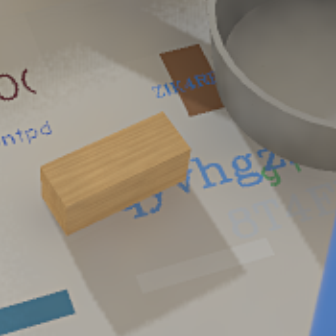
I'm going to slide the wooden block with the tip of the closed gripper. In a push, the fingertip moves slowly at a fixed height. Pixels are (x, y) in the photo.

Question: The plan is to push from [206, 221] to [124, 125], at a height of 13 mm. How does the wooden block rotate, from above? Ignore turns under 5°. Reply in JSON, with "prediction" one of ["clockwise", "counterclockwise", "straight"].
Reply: {"prediction": "counterclockwise"}
